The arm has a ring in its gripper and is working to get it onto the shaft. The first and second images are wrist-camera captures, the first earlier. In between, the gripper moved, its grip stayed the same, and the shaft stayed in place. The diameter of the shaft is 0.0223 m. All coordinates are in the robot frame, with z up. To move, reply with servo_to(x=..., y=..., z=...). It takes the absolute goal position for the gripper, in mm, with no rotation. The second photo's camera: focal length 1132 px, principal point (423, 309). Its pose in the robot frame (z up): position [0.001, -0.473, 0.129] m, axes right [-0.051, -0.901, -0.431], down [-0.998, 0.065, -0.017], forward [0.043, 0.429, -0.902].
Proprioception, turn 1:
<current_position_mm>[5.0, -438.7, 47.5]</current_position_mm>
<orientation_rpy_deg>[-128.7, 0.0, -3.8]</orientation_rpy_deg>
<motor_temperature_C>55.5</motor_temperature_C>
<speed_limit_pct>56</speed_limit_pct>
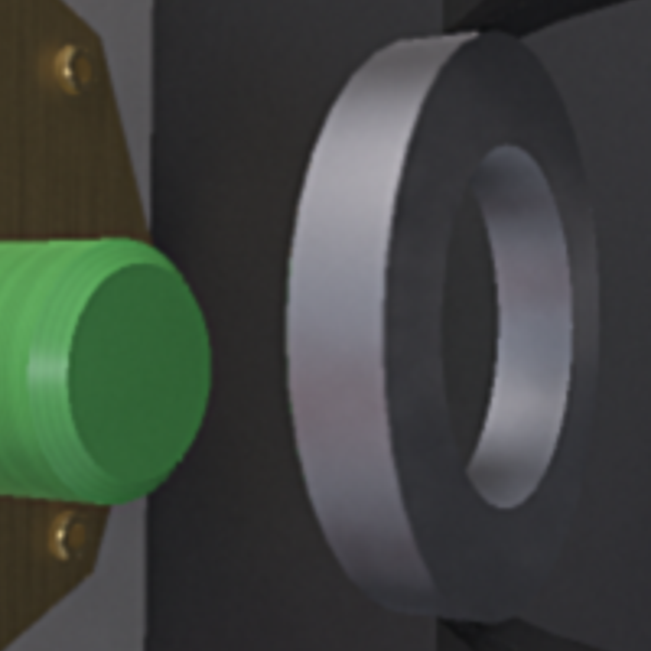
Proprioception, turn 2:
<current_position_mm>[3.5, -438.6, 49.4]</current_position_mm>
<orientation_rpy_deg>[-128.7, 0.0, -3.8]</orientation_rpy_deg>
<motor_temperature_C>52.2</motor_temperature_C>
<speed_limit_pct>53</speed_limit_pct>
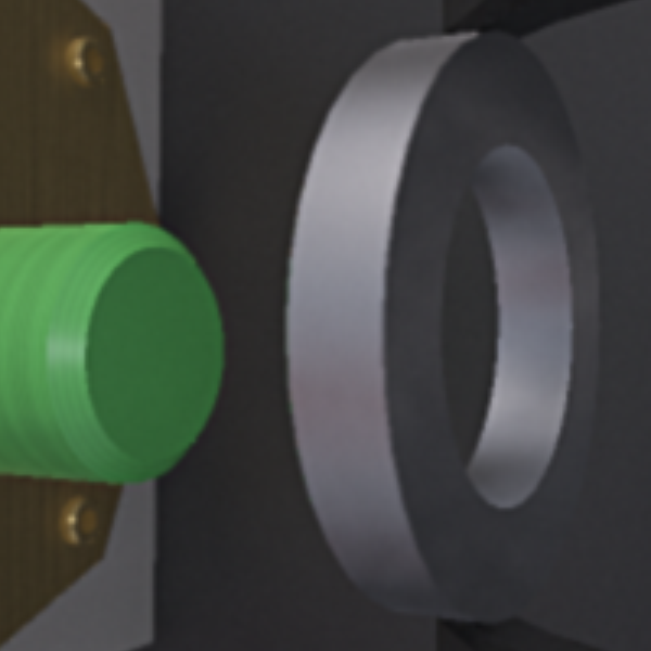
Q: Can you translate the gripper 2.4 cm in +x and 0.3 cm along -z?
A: servo_to(x=27.5, y=-438.6, z=46.4)
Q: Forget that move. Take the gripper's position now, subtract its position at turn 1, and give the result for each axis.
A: [-1.5, 0.1, 1.9]
